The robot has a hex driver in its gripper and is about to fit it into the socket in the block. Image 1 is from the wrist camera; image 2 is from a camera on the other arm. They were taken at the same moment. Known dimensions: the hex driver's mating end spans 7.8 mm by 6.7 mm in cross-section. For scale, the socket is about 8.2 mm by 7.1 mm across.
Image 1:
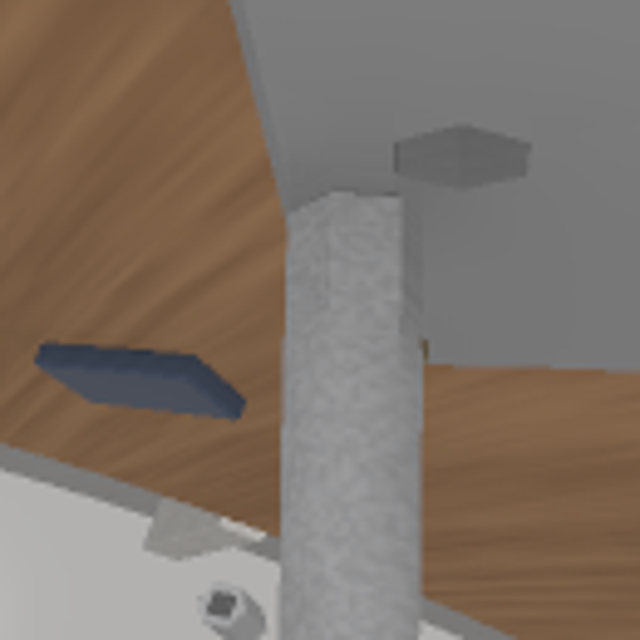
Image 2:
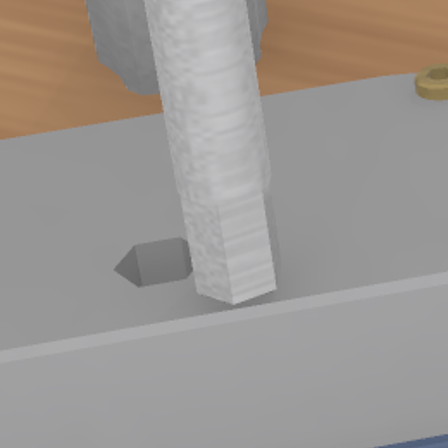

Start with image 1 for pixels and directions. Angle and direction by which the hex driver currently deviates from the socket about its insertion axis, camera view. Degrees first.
17° counterclockwise
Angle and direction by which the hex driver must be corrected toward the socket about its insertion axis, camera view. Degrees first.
17° clockwise
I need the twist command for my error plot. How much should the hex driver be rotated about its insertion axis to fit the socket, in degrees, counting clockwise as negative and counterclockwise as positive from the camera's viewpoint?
-17°
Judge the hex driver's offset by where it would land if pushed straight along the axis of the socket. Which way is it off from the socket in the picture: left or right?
Left
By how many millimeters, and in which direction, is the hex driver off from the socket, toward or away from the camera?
6.7 mm away from the camera
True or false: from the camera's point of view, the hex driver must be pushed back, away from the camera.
False
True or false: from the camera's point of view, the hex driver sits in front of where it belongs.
False
